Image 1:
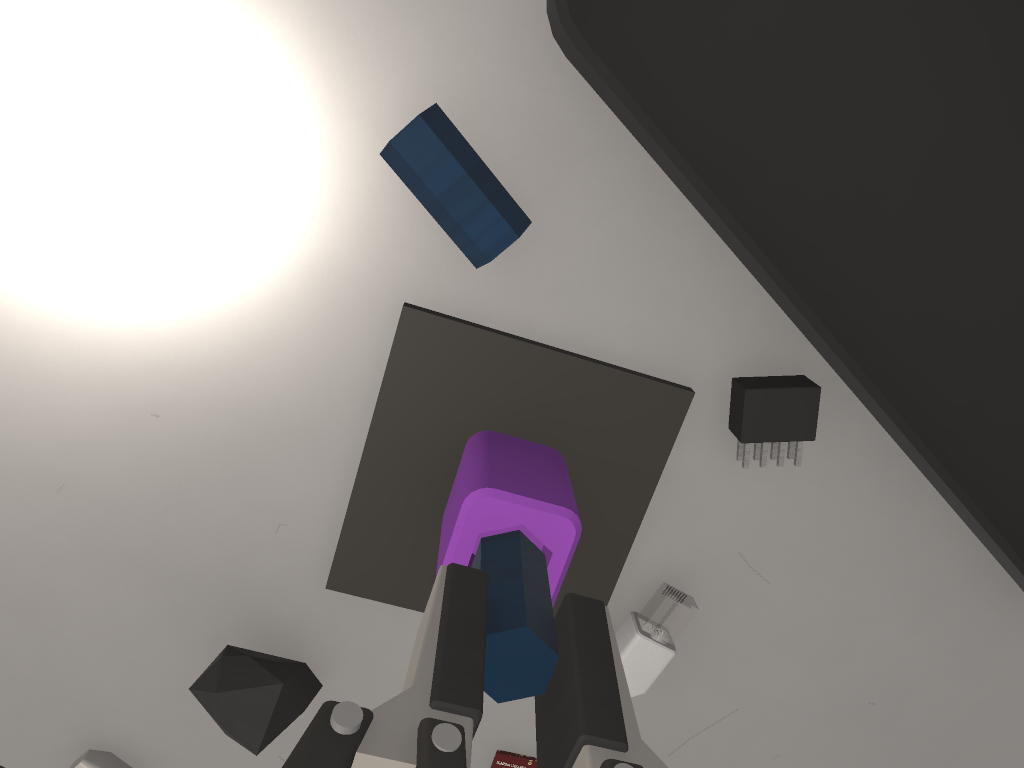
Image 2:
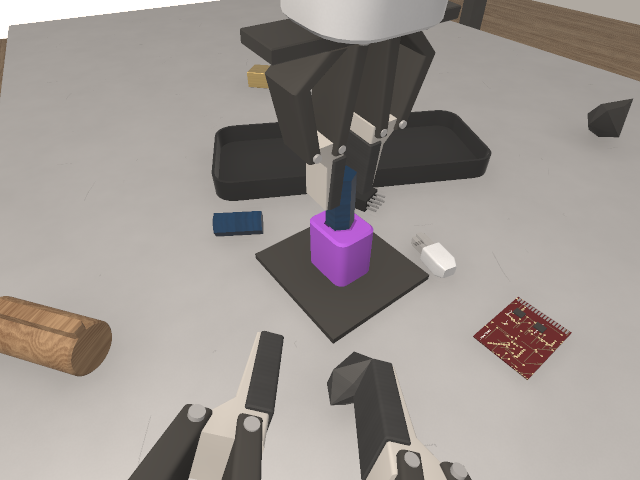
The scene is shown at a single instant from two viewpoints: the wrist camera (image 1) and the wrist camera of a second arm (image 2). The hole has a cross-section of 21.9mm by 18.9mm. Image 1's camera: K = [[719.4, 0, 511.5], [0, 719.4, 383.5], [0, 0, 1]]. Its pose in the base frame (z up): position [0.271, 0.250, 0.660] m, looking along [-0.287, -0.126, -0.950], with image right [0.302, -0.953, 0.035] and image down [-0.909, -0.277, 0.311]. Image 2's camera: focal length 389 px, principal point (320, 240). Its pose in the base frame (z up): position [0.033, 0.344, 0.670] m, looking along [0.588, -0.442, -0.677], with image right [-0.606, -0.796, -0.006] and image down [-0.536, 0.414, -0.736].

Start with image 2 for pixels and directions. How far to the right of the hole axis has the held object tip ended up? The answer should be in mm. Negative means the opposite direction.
0
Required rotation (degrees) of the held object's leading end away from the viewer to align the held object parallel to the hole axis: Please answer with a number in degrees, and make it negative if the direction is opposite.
0
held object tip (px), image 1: (507, 562)
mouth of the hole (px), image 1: (509, 562)
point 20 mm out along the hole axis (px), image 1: (512, 612)
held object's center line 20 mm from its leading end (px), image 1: (509, 612)
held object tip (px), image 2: (339, 222)
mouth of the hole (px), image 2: (340, 221)
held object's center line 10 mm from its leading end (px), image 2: (340, 209)
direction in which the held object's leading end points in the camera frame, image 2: [0.01, 0.74, 0.68]
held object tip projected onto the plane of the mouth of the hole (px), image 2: (339, 222)
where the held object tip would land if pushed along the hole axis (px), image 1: (507, 562)
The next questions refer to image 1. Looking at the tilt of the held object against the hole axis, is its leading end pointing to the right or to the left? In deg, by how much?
0 degrees
